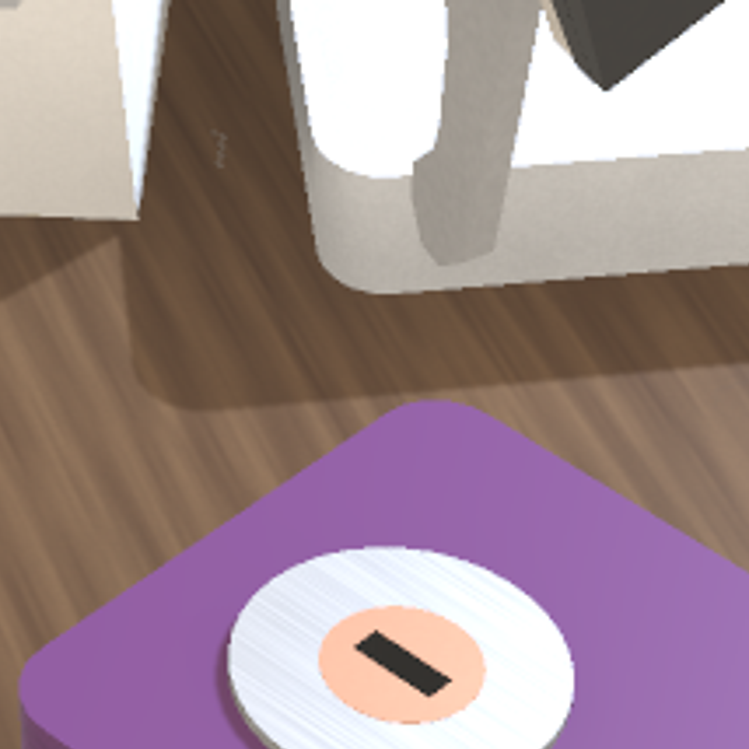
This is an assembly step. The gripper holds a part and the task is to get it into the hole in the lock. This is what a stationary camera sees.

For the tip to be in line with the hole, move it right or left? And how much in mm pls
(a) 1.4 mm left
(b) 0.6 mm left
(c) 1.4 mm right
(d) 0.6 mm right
d
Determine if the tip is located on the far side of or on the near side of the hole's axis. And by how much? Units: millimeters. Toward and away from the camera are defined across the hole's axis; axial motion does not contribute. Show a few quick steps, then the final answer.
Tip at (444, 250), hole at (402, 664)
Gap along the axis ≈ 36.4 mm
Pushed straight in, it lands at (399, 626)
Its miss has a component of 36.6 px to the far side
Scale that way ≈ 8.42 px/mm
Offset = 36.6 / 8.42 = 4.3 mm
Final answer: Far side, 4.3 mm
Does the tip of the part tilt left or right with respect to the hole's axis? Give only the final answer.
Left
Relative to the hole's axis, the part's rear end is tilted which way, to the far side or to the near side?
Near side
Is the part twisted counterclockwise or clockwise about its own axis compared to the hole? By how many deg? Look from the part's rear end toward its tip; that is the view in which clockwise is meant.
Clockwise, 16 deg
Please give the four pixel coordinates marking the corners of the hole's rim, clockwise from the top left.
(352, 647), (375, 630), (452, 680), (429, 698)
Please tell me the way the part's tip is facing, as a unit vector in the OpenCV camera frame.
[-0.14, 0.45, 0.88]
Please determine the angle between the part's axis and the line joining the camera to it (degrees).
45 deg
